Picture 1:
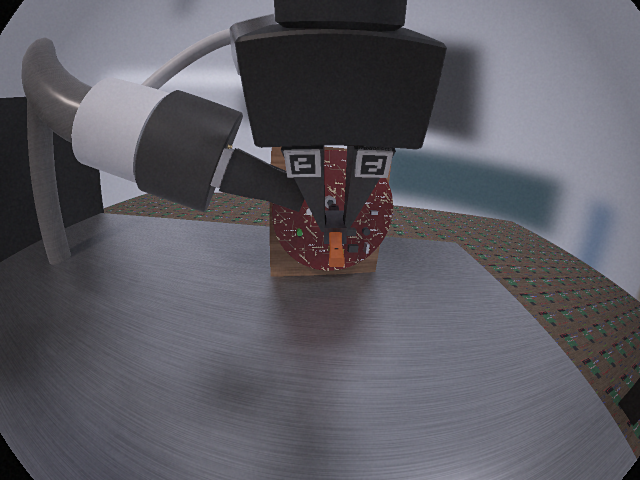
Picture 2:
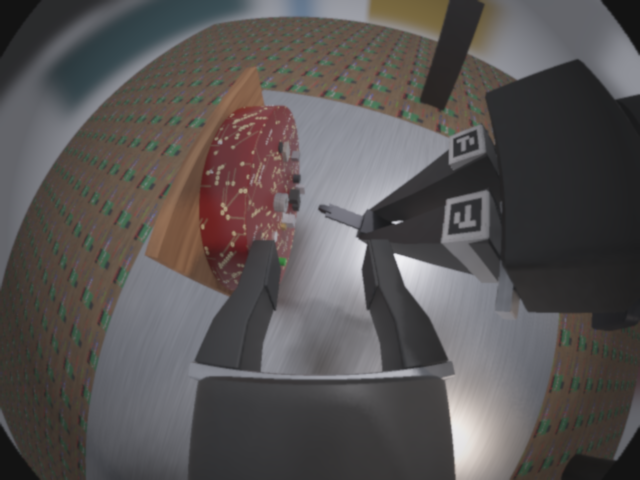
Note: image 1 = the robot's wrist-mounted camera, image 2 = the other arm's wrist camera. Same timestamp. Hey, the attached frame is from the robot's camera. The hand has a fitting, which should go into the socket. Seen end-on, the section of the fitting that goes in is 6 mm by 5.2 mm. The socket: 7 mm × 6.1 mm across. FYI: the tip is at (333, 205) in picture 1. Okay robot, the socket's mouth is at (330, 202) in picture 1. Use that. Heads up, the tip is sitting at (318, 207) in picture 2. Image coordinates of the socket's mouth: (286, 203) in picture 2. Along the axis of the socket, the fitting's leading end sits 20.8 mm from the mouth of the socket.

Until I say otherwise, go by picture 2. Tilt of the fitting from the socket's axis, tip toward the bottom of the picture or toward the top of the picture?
Up
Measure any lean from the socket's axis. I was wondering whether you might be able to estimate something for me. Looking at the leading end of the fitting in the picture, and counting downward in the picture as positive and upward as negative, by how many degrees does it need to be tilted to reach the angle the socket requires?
+15°
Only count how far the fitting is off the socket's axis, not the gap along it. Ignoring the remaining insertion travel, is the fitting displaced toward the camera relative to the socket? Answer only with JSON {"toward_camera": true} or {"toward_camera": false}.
{"toward_camera": true}
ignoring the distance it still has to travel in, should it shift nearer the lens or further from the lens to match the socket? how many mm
further from the lens, 3.4 mm
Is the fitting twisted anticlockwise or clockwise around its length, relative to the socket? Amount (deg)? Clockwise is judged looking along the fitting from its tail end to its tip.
Hard to tell from this view: somewhere between 13 degrees clockwise and 27 degrees anticlockwise. I'd look again from closer, or from another side.
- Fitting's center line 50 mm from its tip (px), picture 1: (334, 230)
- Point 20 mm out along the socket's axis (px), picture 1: (335, 207)
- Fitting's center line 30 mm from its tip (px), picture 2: (364, 224)
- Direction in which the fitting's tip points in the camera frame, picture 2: [-0.94, -0.35, 0.00]
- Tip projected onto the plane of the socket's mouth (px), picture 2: (284, 204)
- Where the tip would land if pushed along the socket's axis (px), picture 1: (328, 200)
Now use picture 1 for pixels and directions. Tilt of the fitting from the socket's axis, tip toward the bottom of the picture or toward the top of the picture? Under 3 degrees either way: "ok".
Up
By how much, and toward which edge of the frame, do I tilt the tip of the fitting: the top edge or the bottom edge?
7° toward the bottom edge
